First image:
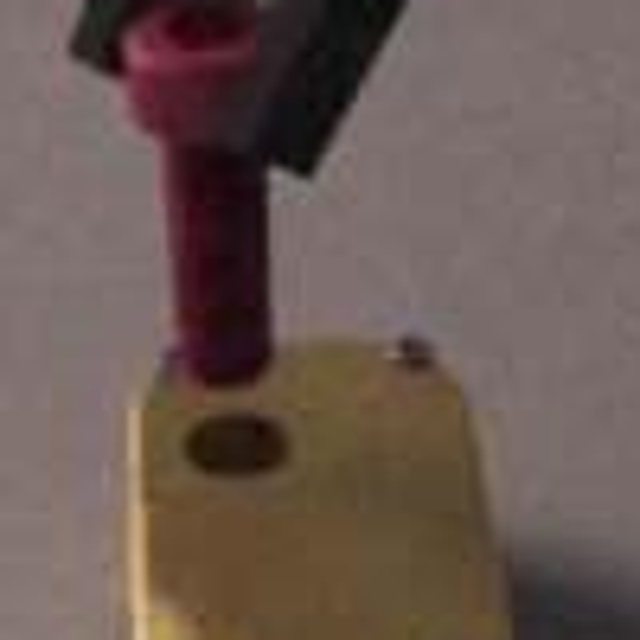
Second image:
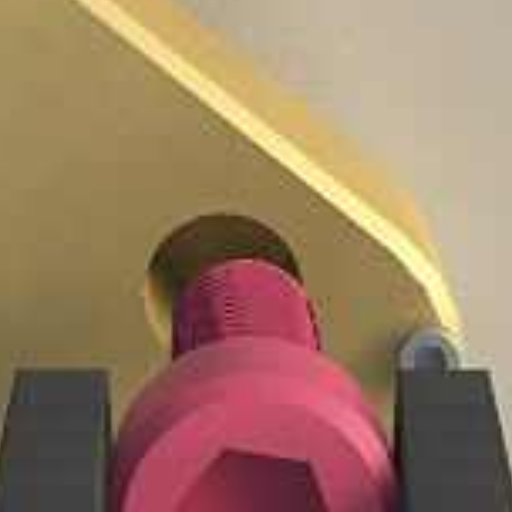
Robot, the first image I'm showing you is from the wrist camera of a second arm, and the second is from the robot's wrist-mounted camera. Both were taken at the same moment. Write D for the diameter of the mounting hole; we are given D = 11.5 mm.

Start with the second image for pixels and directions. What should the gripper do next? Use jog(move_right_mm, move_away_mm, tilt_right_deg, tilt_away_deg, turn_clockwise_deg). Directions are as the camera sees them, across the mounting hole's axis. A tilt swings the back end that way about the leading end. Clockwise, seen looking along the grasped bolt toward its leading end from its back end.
jog(-1.5, 0.0, -1, 1, 0)
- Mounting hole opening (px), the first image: (237, 445)
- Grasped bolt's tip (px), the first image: (225, 365)
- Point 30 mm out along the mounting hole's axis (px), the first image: (230, 178)
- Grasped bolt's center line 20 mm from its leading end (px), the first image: (216, 183)
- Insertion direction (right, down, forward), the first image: [0.02, 0.70, 0.71]
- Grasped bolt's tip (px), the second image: (244, 329)
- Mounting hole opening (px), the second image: (223, 292)
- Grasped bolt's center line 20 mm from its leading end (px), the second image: (249, 428)
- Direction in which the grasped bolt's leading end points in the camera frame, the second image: [-0.02, 0.00, 1.00]
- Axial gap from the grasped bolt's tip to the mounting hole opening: 8.8 mm
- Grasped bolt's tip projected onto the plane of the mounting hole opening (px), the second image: (244, 292)
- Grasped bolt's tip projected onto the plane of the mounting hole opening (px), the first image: (227, 438)
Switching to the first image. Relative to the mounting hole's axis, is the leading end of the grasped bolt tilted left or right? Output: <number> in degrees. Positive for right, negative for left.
1
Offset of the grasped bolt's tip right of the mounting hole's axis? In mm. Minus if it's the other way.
-1.0
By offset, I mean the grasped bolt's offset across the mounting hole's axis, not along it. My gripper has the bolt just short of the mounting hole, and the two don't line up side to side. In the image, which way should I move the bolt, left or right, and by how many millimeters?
Right, 1.0 mm
